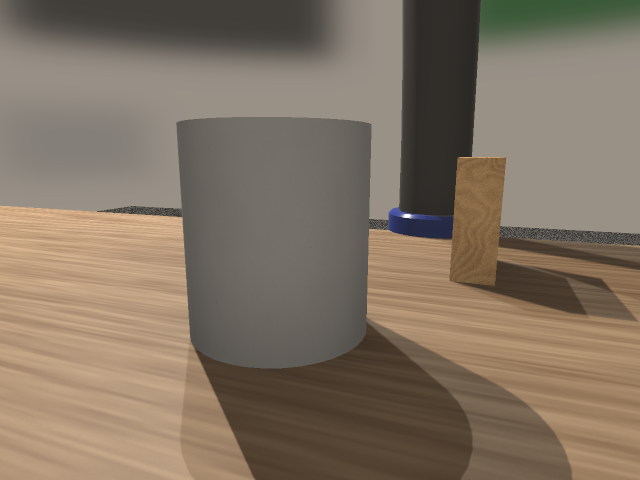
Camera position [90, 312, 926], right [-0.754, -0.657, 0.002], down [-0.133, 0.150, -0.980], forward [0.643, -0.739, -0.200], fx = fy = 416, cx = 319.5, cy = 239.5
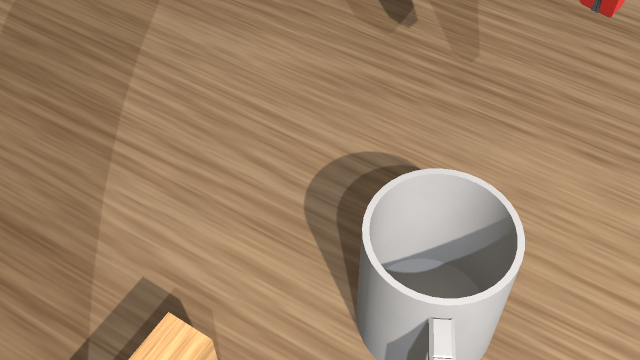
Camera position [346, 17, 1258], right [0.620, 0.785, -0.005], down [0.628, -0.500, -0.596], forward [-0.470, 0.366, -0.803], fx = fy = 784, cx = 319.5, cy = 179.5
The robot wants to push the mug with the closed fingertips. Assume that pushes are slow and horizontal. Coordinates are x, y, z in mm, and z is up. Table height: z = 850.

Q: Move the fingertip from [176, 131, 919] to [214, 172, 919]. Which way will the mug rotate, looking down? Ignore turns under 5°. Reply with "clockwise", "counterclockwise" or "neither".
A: neither
